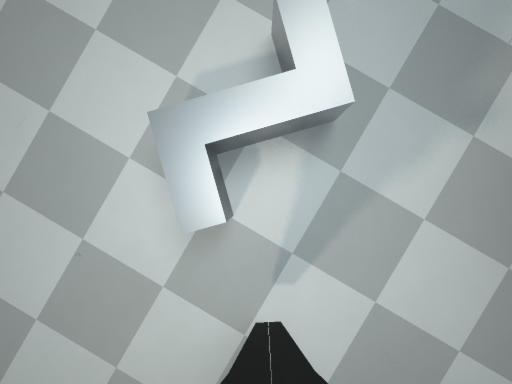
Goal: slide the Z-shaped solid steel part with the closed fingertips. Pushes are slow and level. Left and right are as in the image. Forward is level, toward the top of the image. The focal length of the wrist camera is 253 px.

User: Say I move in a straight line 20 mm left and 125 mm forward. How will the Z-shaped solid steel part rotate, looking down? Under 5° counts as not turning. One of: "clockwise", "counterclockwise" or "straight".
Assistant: clockwise
